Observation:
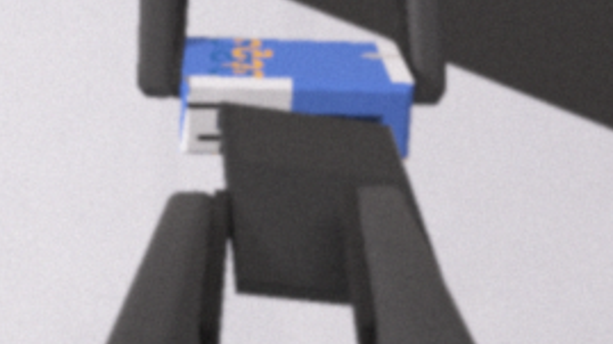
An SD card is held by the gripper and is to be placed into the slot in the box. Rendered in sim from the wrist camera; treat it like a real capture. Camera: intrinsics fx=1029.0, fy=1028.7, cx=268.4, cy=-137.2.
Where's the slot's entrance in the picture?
(299, 121)
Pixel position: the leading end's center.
(305, 118)
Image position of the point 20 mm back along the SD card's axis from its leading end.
(328, 221)
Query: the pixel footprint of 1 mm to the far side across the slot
6.4
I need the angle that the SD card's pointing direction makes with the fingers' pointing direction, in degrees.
14.6
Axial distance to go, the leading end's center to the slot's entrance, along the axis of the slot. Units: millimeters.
11.0 mm
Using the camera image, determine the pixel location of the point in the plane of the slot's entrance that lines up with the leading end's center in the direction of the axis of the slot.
(299, 88)
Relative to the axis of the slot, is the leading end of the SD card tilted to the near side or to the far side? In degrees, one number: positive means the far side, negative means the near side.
-13.9
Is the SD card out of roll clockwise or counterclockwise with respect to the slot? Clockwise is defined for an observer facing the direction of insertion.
Clockwise
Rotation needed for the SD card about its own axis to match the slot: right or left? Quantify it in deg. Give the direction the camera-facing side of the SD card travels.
10.4° left
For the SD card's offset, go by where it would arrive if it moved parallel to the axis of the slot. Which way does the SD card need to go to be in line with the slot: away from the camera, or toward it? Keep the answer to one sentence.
It needs to go away from the camera.
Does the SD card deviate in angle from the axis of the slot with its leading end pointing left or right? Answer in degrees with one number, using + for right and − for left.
-1.4
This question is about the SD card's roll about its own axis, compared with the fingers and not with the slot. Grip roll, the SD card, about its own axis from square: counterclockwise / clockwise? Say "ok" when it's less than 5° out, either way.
Clockwise
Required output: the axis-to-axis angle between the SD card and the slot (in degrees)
14.0
